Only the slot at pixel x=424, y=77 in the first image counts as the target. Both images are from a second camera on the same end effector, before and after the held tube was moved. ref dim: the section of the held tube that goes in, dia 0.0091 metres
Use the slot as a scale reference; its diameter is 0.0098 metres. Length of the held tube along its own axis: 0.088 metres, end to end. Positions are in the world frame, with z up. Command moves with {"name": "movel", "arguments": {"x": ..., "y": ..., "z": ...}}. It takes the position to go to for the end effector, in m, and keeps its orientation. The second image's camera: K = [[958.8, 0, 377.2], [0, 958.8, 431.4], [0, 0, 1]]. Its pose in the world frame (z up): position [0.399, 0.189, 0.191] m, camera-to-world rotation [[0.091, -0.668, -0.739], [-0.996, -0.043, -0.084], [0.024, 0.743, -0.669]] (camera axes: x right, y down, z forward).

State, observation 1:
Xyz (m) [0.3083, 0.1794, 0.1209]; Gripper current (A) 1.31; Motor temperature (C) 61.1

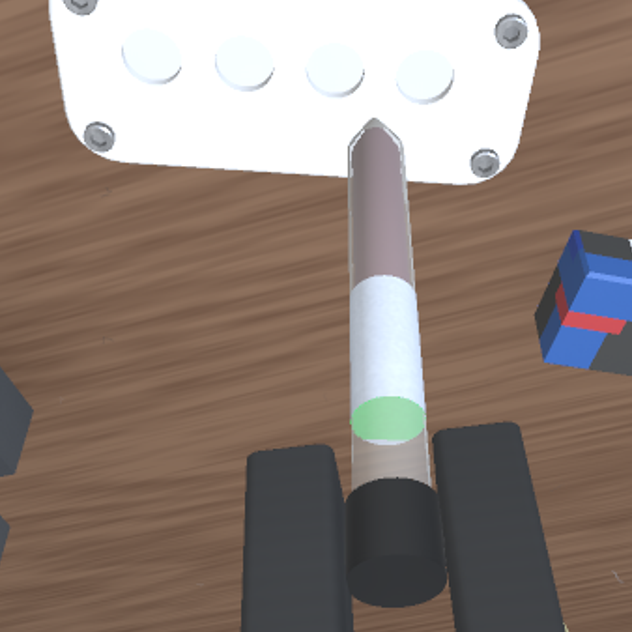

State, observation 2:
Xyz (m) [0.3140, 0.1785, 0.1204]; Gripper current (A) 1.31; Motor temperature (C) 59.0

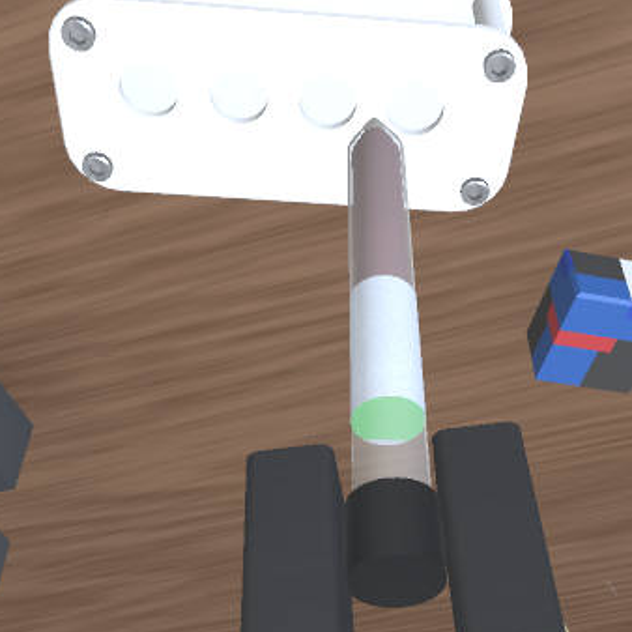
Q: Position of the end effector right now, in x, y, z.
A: [0.3140, 0.1785, 0.1204]
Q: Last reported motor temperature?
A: 59.0 C
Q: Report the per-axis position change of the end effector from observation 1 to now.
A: [0.0057, -0.0009, -0.0005]
